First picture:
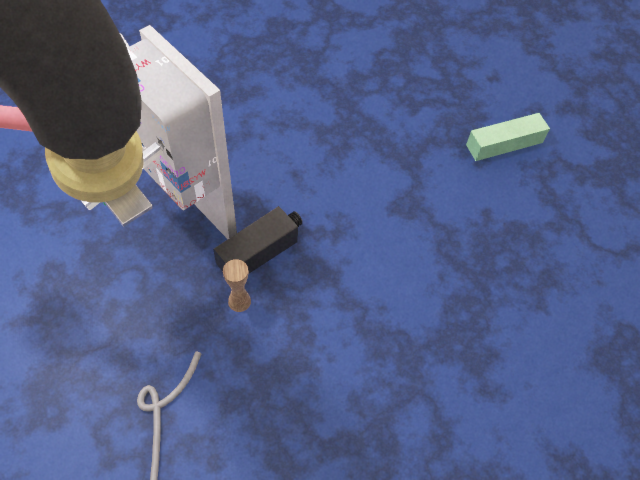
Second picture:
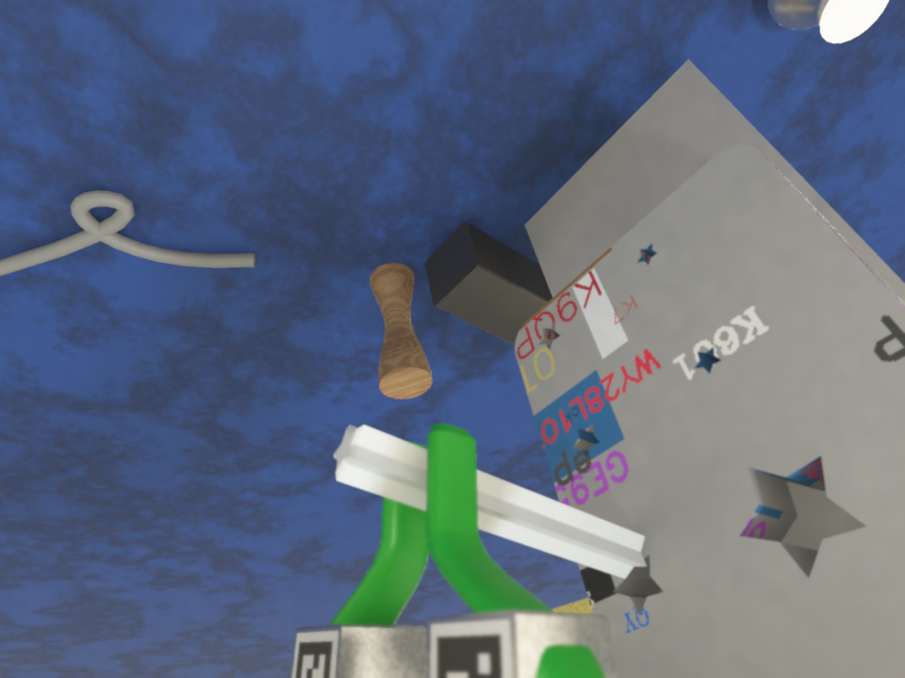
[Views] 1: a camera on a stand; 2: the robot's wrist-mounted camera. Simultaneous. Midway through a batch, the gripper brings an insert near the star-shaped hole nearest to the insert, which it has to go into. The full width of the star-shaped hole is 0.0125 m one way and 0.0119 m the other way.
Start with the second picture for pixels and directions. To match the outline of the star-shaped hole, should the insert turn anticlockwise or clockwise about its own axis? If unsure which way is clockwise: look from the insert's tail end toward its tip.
anticlockwise

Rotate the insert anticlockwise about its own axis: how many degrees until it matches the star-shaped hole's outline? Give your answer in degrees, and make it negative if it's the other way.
+14

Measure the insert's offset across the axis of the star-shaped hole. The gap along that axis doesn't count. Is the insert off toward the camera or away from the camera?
away from the camera

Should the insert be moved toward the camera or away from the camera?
toward the camera

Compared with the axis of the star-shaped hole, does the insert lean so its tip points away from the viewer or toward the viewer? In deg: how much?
5 degrees toward

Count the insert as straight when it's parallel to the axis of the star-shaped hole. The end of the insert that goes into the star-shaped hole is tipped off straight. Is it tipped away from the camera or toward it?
toward

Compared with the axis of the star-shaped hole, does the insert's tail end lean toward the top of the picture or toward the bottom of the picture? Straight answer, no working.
up

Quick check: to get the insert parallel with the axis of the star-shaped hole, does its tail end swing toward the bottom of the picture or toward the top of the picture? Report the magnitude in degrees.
8 degrees down

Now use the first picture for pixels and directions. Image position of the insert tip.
(160, 147)

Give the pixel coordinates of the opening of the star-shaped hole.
(161, 143)

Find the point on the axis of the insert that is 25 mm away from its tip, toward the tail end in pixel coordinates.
(134, 167)

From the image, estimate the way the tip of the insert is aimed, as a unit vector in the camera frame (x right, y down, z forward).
[0.73, -0.64, 0.24]

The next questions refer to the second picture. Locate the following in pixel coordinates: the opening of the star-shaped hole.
(636, 581)

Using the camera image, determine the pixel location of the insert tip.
(631, 554)

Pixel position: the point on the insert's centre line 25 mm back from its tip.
(548, 523)

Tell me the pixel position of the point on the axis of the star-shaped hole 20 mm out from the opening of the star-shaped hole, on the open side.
(575, 575)

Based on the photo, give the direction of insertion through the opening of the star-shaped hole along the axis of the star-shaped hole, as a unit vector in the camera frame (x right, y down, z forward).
[0.78, 0.30, 0.55]

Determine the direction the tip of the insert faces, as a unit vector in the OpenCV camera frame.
[0.80, 0.41, 0.43]

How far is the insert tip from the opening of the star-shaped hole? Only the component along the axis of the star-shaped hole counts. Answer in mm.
1 mm

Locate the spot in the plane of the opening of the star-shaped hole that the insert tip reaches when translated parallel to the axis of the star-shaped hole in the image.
(633, 554)

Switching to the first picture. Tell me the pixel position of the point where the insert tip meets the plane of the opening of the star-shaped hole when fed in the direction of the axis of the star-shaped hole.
(160, 146)

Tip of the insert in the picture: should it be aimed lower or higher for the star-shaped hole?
lower

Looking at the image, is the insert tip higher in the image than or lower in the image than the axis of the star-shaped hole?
lower

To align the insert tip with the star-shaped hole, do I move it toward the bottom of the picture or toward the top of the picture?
up
